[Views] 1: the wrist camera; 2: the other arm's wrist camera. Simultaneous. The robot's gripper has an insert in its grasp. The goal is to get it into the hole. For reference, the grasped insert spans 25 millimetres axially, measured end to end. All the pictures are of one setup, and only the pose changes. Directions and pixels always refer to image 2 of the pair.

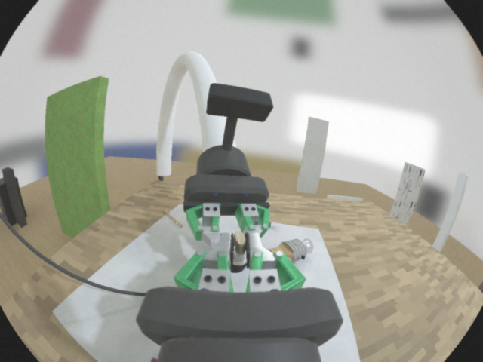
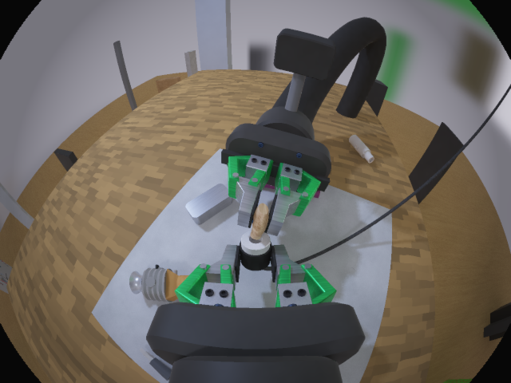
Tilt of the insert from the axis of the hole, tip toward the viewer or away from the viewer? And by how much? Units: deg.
0°
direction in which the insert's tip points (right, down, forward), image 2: [-0.21, 0.86, 0.47]

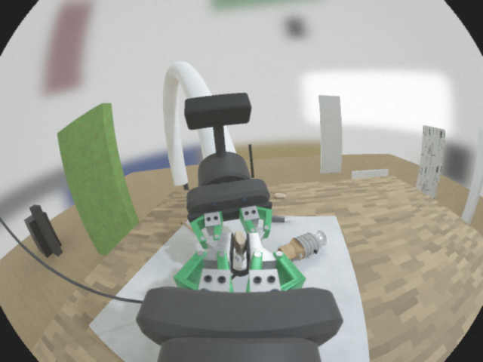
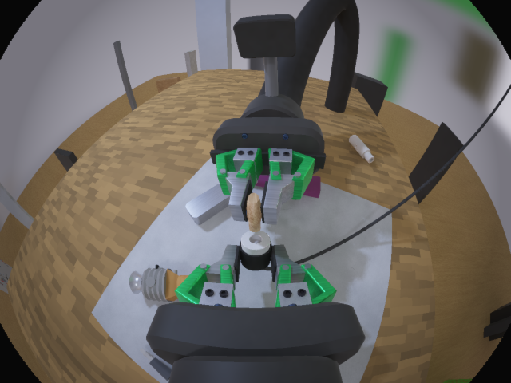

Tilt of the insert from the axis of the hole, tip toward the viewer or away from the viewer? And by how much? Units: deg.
0°
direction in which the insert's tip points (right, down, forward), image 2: [0.03, 0.88, 0.48]

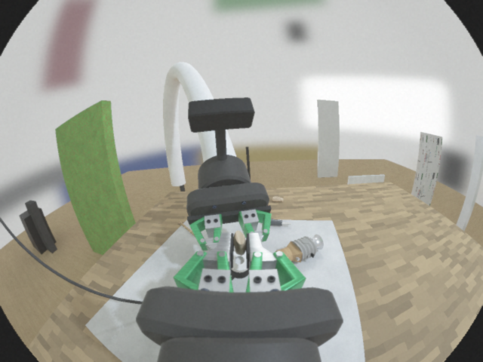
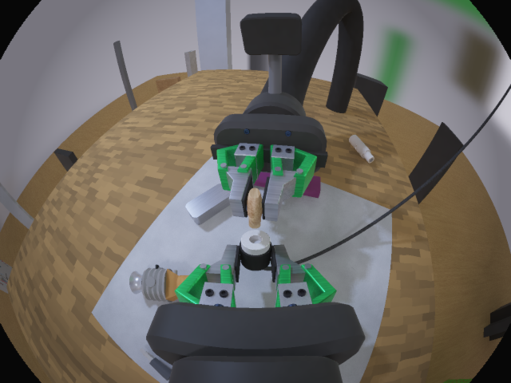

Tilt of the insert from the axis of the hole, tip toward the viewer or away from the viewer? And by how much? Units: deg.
0°
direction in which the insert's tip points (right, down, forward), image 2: [0.00, 0.88, 0.47]

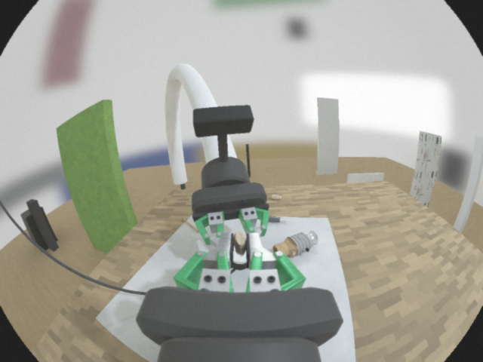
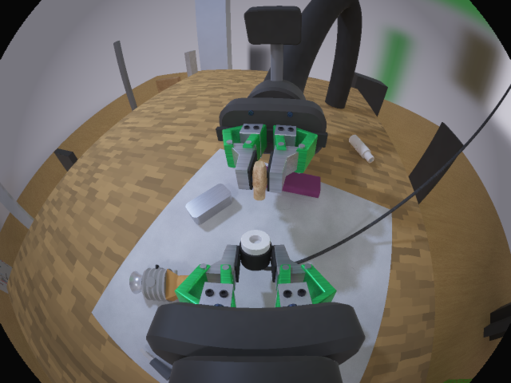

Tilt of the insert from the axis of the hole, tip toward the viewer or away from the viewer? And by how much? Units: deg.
1° toward
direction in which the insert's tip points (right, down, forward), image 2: [-0.01, 0.89, 0.46]

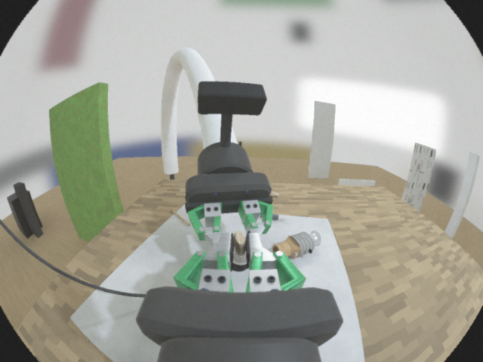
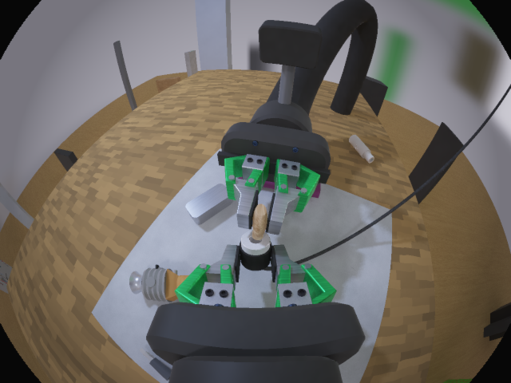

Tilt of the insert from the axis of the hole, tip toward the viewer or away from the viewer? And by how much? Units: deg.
3° away
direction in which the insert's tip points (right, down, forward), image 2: [-0.09, 0.85, 0.51]
